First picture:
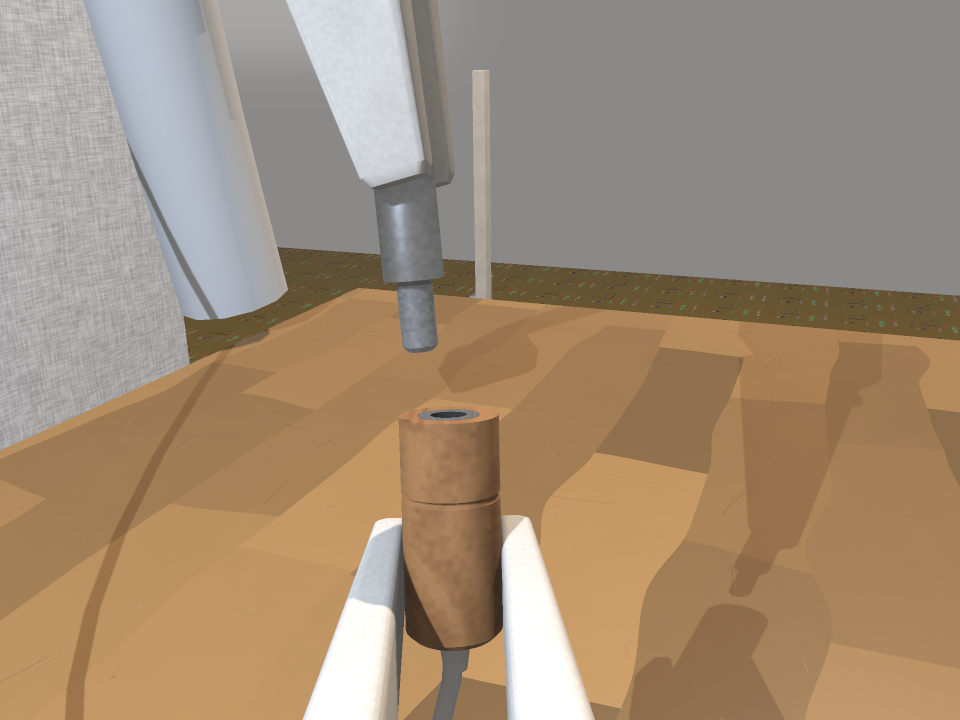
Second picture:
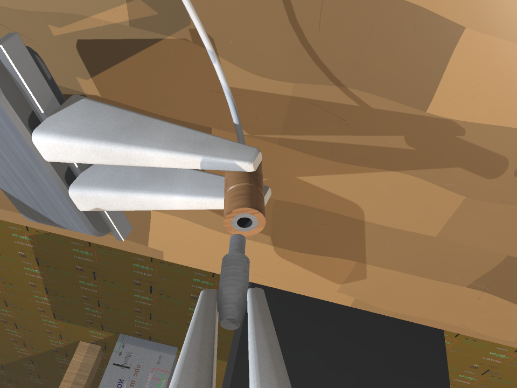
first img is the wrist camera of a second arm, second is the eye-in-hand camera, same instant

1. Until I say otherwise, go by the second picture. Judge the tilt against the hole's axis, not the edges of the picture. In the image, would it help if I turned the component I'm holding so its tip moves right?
No

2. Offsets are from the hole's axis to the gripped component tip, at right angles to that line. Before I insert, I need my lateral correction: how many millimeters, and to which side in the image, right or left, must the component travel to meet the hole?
2.4 mm, right

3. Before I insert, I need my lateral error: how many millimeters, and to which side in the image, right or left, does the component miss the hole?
2.4 mm, left

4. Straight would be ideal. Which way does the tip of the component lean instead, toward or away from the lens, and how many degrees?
Away from the lens, 3°

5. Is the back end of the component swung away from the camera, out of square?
No

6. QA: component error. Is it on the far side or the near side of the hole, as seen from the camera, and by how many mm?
Near side, 3.5 mm

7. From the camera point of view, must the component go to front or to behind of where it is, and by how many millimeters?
To behind, 3.5 mm
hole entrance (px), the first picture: (448,414)
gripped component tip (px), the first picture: (420,350)
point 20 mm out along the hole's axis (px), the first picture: (445,286)
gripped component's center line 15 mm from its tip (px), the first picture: (411,252)
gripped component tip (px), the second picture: (238,237)
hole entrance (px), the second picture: (244,222)
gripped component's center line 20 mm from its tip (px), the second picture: (234,283)
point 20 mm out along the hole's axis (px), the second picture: (245,265)
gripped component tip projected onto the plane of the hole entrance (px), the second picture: (237,216)
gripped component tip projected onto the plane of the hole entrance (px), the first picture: (422,417)

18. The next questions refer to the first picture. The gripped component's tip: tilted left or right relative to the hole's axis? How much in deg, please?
4° right

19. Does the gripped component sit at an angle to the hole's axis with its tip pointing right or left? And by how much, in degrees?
4° right
